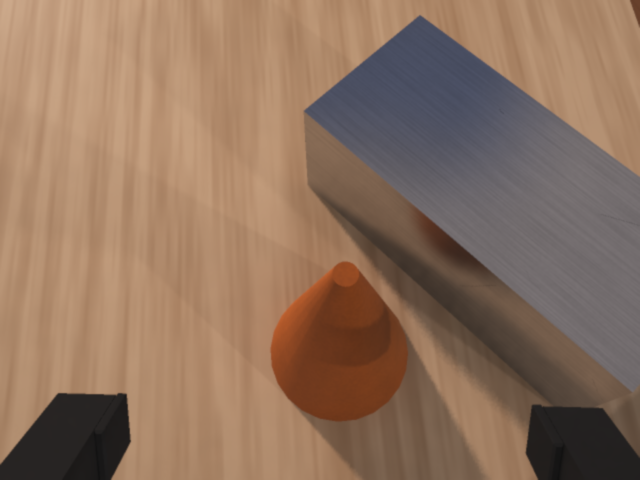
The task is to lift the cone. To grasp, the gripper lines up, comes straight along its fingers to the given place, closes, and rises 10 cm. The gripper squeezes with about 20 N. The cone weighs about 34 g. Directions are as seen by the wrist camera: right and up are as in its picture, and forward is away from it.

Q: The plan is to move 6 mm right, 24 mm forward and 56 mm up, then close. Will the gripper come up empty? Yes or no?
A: Yes

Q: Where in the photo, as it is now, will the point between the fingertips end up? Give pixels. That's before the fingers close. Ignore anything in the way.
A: (349, 173)

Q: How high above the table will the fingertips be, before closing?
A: 55 mm
